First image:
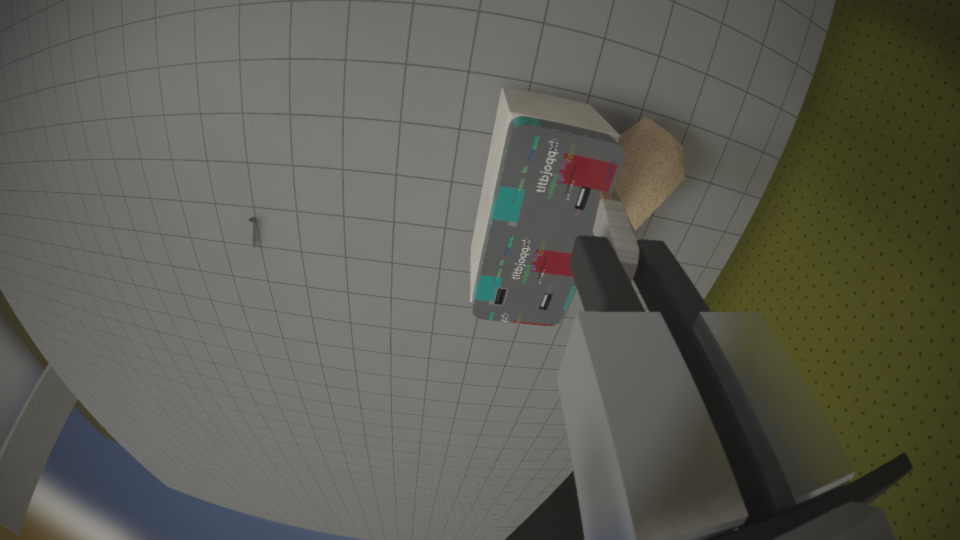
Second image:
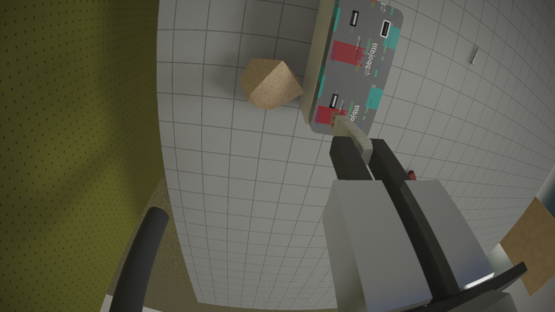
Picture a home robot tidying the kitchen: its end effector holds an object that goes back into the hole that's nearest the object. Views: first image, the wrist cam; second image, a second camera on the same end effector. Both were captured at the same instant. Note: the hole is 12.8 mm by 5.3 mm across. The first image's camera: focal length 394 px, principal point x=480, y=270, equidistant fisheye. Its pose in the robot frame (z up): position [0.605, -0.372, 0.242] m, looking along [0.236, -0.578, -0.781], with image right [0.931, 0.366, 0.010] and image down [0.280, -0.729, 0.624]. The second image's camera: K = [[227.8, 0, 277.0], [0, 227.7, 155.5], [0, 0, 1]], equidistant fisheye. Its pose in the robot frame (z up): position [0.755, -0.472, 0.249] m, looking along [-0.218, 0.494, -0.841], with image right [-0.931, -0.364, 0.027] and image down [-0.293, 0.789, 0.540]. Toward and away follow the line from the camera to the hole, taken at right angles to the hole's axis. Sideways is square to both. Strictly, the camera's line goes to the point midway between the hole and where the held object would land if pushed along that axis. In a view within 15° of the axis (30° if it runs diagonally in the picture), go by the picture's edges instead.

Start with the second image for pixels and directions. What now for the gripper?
Swing the object's tail end 7.7 deg to the left, pivoting on its tip. Twist it 6.1 deg clockwise, as seen from its tail end. Move the object 4.1 mm to the right and 7.5 mm toward the top of the picture. Then slide it straight in.
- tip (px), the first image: x=603, y=203
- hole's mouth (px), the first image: x=582, y=198
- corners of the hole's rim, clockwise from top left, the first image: x=581, y=186, x=591, y=187, x=583, y=210, x=574, y=208
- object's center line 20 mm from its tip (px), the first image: x=610, y=226
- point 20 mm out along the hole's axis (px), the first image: x=592, y=219
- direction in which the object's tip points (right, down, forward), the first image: [0.12, -0.60, 0.79]
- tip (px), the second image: x=333, y=118
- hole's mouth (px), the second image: x=333, y=101
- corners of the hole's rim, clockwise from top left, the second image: x=332, y=93, x=338, y=94, x=334, y=108, x=328, y=107
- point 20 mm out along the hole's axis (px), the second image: x=340, y=110
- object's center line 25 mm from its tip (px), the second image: x=346, y=133
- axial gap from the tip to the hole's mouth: 18.3 mm
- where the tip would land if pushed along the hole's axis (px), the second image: x=328, y=109
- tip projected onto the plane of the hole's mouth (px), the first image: x=593, y=185
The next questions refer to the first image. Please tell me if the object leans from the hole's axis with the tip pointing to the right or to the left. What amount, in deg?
5.7 deg right
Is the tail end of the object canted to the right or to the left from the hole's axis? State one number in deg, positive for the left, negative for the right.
5.7
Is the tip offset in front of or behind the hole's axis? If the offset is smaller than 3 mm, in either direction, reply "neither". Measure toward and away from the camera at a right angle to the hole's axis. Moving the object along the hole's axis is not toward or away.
in front
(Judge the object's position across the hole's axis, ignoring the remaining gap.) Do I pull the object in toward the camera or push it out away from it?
Push it out away from the camera, 4.1 mm.
